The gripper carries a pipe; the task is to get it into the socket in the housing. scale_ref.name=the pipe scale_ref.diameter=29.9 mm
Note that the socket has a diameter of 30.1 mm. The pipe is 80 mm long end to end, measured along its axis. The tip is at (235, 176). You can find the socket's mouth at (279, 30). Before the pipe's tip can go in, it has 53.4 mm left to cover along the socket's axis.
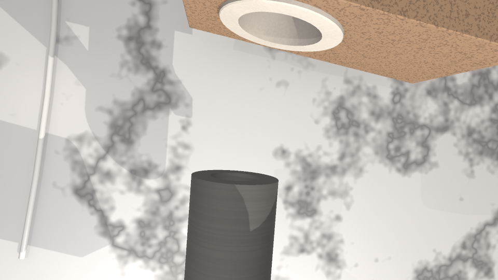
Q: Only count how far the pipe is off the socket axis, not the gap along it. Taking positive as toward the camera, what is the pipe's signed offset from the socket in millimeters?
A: +4.1 mm
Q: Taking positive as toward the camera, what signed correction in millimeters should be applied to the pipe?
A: -4.1 mm
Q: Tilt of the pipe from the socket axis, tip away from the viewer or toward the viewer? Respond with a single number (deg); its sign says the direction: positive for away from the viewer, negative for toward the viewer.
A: -1
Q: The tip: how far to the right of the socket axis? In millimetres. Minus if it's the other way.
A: -4.4
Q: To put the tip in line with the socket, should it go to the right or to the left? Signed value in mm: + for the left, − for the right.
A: -4.4
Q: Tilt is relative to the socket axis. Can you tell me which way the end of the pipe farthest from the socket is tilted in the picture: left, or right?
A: Right
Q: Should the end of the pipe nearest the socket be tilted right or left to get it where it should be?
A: right
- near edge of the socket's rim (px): (284, 14)
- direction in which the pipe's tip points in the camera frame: [0.08, -1.00, -0.04]
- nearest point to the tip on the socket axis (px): (247, 177)
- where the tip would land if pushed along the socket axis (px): (268, 24)
